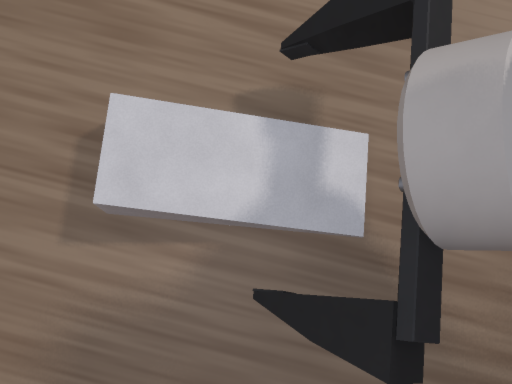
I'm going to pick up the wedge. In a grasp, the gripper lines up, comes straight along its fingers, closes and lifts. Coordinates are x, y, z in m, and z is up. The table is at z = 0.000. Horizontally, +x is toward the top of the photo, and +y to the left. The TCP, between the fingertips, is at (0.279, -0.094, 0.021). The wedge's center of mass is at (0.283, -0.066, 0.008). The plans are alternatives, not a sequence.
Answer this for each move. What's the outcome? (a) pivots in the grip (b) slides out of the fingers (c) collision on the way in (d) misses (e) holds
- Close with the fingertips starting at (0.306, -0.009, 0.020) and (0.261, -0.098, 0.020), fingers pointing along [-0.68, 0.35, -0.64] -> b
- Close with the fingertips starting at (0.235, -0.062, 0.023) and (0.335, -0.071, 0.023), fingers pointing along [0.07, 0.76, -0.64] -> d
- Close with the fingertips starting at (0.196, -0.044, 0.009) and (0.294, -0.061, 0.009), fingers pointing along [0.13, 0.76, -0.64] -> c
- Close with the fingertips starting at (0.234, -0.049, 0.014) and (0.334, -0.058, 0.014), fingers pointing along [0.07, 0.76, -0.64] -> e
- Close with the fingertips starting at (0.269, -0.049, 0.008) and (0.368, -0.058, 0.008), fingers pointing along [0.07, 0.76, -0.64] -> c
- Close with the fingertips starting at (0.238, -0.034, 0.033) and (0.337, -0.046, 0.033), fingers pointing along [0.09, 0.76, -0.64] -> d
